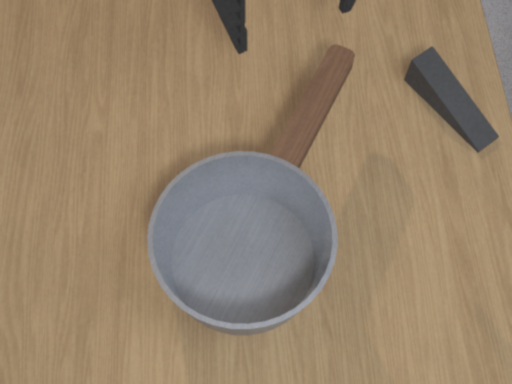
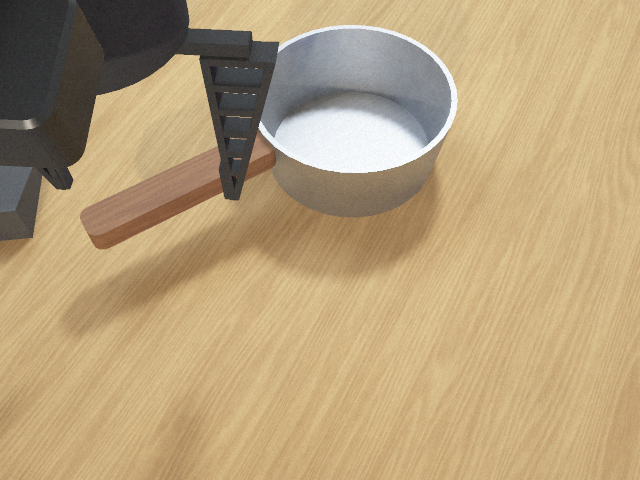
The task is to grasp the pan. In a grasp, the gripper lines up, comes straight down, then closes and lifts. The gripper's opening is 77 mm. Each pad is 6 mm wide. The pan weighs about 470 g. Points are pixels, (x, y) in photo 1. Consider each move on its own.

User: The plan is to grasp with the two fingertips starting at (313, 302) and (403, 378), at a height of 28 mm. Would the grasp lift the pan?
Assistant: No.

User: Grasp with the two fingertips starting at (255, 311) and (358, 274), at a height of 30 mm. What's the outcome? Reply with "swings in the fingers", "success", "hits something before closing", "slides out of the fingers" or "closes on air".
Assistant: swings in the fingers

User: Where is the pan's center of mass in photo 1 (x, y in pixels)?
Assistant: (248, 241)
